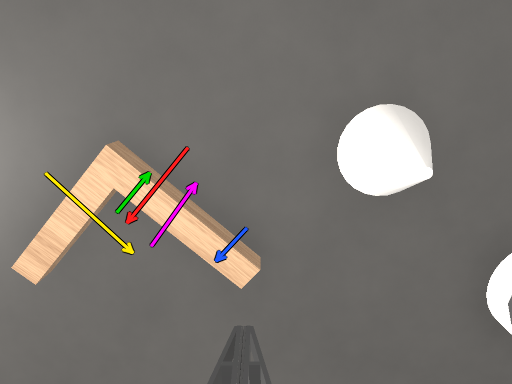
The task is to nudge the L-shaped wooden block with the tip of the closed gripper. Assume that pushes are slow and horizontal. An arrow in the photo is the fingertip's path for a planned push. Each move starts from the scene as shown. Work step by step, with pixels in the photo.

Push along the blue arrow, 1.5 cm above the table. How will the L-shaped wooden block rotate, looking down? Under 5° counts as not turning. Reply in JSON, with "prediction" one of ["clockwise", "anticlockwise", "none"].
Center of mass: [132, 219]
Path: [246, 228] to [216, 260]
Looking along the push, its line passes 7.2 cm left of the center of mass.
Pushing on the left turns it clockwise.
Answer: {"prediction": "clockwise"}

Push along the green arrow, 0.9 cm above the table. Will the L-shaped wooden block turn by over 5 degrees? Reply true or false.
Center of mass: [132, 219]
Path: [117, 211] to [148, 173]
Looking along the push, its line passes 1.3 cm left of the center of mass.
Pushing on the left turns it clockwise.
Answer: true
